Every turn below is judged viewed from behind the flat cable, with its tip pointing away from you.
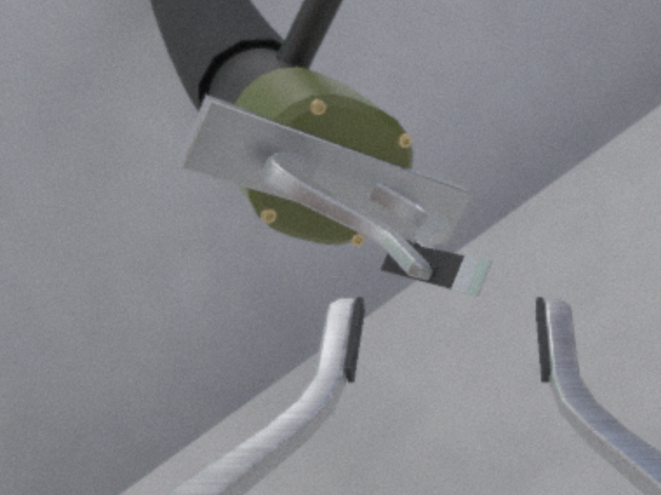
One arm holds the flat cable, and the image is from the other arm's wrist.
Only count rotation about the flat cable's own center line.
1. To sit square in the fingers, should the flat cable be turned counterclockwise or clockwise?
Clockwise
